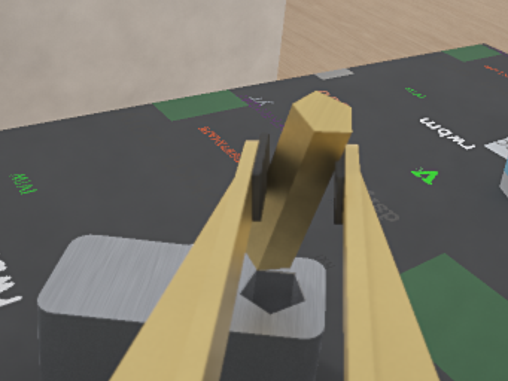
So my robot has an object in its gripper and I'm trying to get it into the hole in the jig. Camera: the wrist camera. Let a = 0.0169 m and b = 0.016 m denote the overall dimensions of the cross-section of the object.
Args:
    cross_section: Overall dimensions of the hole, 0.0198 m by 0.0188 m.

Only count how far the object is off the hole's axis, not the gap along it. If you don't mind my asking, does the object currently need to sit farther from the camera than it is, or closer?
closer
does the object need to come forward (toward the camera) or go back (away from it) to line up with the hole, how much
forward, 2.6 mm
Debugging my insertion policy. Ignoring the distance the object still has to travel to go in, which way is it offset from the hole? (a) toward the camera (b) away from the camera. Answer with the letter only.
b
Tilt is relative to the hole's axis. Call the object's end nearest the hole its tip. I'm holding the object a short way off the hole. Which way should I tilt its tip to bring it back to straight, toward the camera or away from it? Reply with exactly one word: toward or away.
toward
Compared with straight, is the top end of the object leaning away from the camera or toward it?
Toward
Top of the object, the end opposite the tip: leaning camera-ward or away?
Camera-ward
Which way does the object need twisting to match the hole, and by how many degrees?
Counterclockwise, 15°
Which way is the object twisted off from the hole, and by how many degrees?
Clockwise, 15°
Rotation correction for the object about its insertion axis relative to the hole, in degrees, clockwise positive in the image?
-15
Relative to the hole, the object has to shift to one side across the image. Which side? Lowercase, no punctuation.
right
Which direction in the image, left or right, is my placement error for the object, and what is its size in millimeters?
Left, 3.1 mm
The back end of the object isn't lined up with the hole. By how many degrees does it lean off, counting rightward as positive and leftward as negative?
+11°
